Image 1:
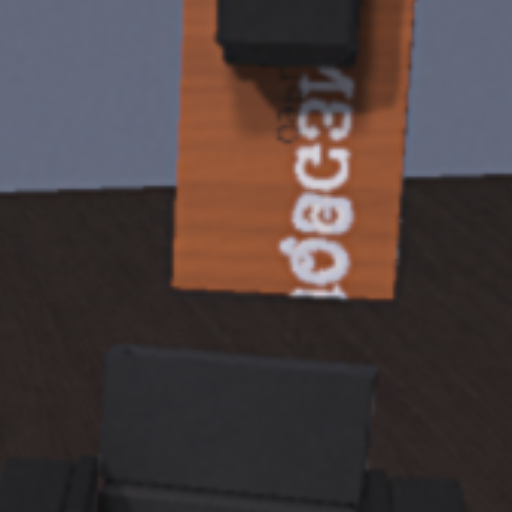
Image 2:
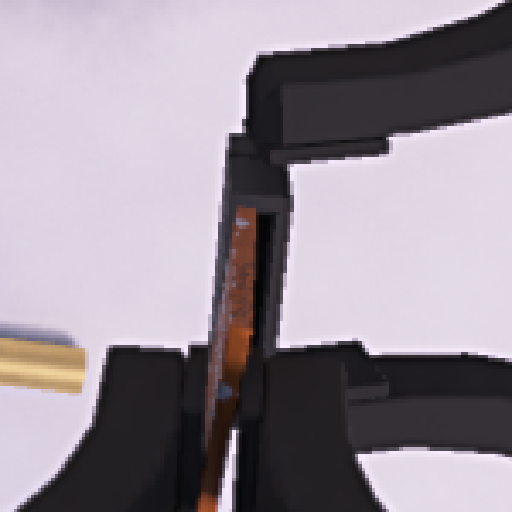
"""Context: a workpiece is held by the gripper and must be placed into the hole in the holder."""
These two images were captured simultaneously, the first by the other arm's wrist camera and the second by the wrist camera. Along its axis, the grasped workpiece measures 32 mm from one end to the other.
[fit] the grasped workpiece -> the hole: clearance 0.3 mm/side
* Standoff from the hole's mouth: 0.0072 m
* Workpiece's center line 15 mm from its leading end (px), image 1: (290, 152)
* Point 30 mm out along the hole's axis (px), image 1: (262, 74)
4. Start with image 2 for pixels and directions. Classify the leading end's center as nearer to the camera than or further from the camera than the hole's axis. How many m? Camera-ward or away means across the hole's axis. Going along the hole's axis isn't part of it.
0.0039 m nearer
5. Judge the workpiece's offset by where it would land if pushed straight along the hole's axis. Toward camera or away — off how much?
3.9 mm toward the camera.
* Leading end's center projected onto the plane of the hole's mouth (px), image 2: (228, 285)
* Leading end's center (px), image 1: (282, 293)
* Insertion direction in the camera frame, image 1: [-0.05, 0.96, 0.29]
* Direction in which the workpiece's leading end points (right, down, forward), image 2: [0.08, -0.44, 0.89]
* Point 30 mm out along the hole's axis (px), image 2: (256, 428)
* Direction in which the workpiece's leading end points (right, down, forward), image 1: [-0.03, 0.97, 0.25]
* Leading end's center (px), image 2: (229, 308)
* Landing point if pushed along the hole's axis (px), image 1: (277, 358)
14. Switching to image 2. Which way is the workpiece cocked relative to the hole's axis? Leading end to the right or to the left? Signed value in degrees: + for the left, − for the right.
-2
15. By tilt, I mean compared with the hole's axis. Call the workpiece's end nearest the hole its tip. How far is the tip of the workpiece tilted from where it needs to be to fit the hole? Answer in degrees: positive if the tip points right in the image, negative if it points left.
+2°
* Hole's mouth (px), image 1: (241, 360)
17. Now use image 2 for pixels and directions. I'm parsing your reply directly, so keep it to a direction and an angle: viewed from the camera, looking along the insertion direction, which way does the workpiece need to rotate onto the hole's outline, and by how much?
counterclockwise 4°
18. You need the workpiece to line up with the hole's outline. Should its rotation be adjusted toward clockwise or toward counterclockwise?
It should be adjusted toward counterclockwise.
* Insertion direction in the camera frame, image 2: [0.04, -0.42, 0.91]
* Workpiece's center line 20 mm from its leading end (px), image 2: (223, 386)
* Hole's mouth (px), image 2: (249, 316)
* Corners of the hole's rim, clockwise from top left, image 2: (248, 213), (271, 215), (250, 414), (228, 412)
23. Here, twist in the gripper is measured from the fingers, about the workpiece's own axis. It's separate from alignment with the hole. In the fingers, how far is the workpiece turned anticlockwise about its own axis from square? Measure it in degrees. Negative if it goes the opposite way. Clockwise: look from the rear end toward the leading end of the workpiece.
-5
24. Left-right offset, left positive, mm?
2.2 mm
